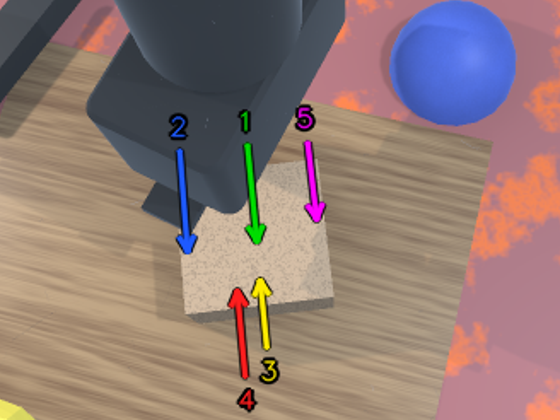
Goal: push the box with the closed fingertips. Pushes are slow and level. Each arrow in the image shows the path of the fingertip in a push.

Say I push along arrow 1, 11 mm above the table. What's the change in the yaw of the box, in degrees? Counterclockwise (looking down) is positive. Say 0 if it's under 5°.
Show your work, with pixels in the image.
The push goes from [247, 145] to [256, 240].
In the image, it goes mostly down.
The center of mass is at [256, 243].
The push's line passes through the center of mass.
Pushing down, through the center of mass, slides it with almost no turn.
Answer: 0
